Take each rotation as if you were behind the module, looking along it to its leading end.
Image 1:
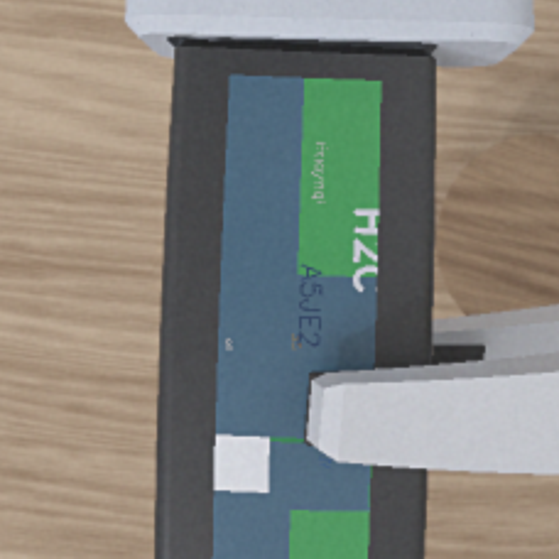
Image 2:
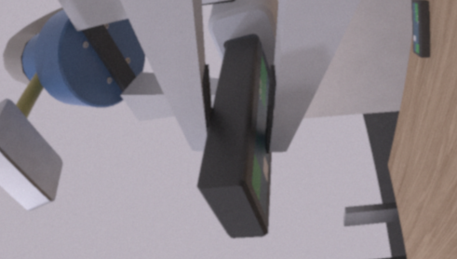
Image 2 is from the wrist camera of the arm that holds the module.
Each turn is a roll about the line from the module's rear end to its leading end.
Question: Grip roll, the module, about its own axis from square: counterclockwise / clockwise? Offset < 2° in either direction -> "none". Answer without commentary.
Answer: Counterclockwise

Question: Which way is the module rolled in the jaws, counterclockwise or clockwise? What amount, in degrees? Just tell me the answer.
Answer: Counterclockwise, 16°
